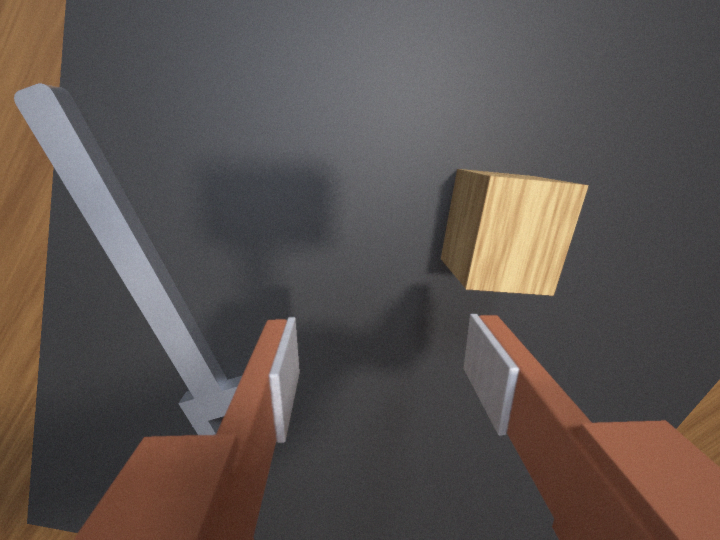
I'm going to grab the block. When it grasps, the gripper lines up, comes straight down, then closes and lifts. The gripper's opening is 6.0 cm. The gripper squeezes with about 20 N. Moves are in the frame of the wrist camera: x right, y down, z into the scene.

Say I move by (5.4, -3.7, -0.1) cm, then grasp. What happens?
The fingers miss it, and close on air.

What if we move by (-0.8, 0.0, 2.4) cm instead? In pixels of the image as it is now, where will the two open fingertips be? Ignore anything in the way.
(288, 333) and (429, 329)

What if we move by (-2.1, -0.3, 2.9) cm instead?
(262, 323) and (398, 321)

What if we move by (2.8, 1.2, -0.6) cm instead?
(378, 383) and (554, 379)

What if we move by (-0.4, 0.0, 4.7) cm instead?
(307, 324) and (428, 321)

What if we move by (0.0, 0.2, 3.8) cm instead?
(312, 330) and (441, 328)

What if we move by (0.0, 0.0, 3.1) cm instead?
(310, 329) and (444, 327)

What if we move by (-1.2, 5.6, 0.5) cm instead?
(266, 495) and (428, 489)

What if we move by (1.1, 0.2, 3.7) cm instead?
(337, 331) and (466, 329)
